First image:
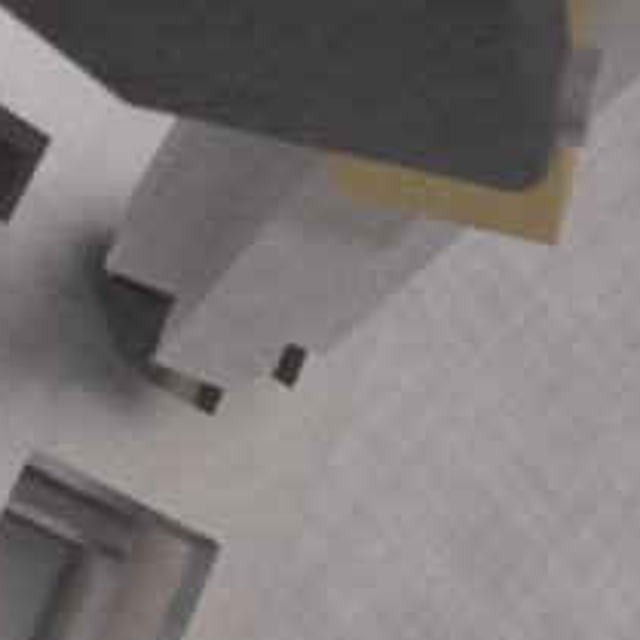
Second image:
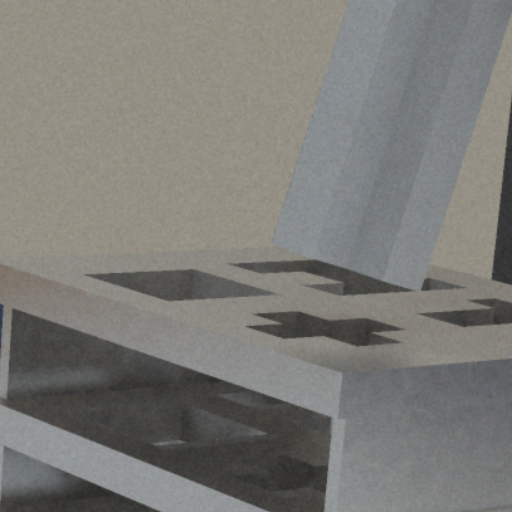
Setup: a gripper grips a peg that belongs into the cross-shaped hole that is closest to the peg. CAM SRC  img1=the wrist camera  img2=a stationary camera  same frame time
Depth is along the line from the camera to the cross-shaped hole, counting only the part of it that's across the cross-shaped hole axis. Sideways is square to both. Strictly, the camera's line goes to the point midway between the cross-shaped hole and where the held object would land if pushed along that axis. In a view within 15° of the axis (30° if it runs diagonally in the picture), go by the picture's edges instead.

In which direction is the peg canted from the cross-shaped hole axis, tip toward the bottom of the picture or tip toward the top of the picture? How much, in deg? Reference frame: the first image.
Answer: Down, 13°
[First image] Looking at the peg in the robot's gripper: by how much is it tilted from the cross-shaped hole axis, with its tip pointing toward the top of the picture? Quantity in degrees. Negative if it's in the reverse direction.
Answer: -13
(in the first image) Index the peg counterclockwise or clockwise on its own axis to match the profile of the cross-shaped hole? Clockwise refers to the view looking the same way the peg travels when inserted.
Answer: Clockwise
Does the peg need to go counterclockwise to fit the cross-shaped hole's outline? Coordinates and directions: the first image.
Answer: No
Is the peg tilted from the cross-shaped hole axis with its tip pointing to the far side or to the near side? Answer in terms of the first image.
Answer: Far side
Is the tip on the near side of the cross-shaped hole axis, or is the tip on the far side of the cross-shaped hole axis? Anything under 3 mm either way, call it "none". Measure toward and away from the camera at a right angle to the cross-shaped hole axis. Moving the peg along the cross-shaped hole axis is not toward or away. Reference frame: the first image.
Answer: Near side
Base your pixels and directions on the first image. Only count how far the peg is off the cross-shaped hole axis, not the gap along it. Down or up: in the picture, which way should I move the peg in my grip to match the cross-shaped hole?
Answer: down
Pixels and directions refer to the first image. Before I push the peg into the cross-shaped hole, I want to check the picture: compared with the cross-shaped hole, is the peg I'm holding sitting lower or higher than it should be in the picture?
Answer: higher
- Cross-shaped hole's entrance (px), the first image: [219, 299]
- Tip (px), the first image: [229, 276]
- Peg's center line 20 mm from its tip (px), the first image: [283, 210]
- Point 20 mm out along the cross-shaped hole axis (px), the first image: [303, 269]
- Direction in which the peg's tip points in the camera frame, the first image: [-0.47, 0.28, 0.84]
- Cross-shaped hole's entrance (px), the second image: [326, 328]
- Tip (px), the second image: [344, 266]
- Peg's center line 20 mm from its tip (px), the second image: [380, 155]
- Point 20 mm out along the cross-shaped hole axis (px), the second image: [337, 212]
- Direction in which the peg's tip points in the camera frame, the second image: [-0.30, 0.95, 0.11]
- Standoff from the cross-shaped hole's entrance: 10.3 mm
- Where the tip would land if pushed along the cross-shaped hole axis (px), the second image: [339, 325]
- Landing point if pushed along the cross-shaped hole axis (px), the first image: [188, 291]
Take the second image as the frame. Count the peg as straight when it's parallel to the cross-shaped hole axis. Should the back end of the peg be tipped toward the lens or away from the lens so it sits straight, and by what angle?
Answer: Toward the lens, 8°
